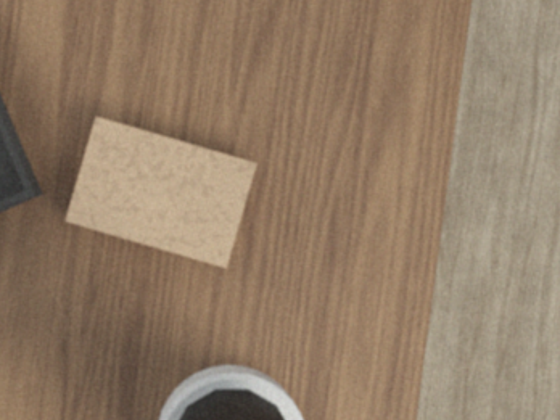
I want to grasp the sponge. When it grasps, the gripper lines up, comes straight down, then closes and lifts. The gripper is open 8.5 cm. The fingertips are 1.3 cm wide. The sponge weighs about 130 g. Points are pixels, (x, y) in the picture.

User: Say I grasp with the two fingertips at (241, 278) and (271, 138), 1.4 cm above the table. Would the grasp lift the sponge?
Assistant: No.
